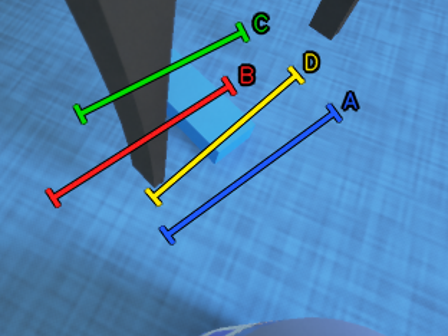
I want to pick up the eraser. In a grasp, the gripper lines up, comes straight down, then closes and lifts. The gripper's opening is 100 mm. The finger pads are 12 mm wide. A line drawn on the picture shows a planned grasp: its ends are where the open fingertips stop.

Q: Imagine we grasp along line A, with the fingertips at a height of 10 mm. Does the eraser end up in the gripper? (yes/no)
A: no
